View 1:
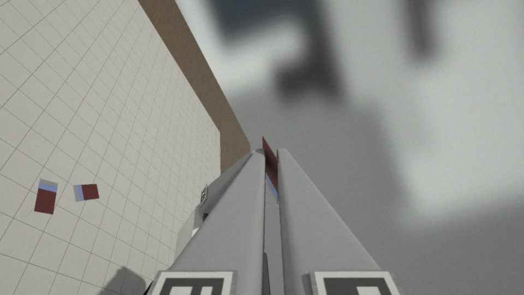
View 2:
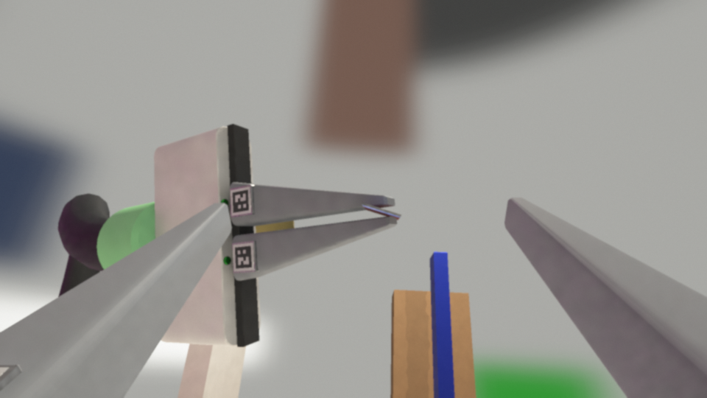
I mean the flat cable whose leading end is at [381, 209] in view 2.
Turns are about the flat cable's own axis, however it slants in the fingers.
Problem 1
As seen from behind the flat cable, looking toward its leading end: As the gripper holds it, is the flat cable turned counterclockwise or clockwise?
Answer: Counterclockwise
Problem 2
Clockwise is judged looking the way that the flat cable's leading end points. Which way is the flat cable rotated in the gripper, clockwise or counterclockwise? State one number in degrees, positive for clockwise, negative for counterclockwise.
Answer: -23.3
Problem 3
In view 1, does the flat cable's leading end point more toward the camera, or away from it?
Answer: Away
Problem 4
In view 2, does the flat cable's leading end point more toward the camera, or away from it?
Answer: Toward
